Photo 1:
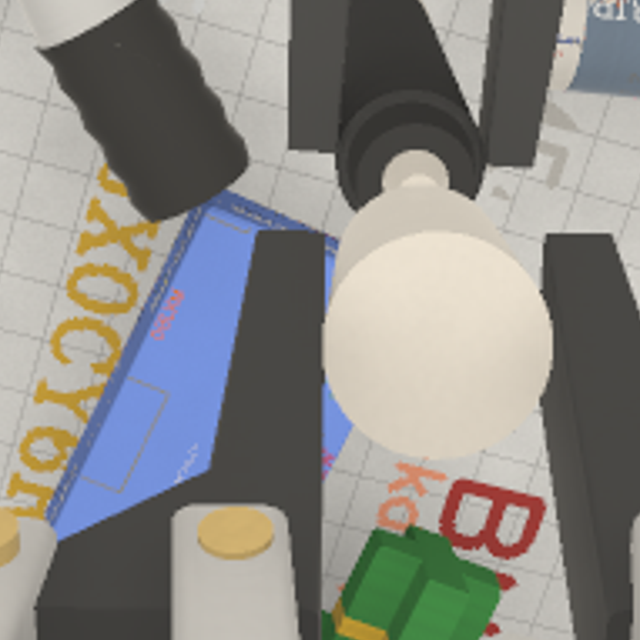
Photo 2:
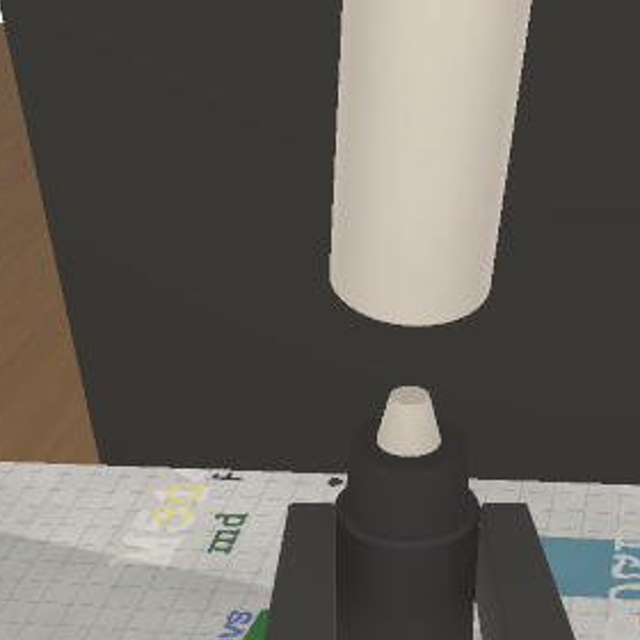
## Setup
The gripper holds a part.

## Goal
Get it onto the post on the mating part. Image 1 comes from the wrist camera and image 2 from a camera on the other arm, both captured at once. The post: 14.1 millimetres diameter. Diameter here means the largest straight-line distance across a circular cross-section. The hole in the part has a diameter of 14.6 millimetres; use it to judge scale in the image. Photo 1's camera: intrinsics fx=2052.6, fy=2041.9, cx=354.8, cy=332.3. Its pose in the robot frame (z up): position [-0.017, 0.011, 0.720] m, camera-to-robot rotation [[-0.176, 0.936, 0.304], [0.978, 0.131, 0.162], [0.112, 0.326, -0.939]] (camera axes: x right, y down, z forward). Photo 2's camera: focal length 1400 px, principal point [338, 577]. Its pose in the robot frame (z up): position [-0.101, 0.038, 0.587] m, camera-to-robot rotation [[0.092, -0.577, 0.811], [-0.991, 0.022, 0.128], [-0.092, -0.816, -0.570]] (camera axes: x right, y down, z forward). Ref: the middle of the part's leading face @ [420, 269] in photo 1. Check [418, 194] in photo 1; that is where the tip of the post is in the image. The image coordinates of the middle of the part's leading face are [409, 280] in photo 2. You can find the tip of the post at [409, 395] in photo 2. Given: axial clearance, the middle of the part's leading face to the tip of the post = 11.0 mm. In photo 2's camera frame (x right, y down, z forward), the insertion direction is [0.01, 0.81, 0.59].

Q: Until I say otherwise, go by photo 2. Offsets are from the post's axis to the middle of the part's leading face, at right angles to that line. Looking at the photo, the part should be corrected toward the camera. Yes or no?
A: Yes
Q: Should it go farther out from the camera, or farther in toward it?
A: Farther in toward the camera, 5.0 mm.
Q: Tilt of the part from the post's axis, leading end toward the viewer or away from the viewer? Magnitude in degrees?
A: 9° away
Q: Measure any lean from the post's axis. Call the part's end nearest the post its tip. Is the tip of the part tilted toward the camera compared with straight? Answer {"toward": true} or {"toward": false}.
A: {"toward": false}
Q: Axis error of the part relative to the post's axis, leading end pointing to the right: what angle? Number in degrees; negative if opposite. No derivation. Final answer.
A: -4
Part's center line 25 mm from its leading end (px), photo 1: [427, 299]
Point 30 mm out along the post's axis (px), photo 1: [439, 273]
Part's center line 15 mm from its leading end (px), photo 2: [422, 150]
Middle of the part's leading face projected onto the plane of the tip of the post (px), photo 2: [407, 373]
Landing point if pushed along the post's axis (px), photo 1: [414, 240]
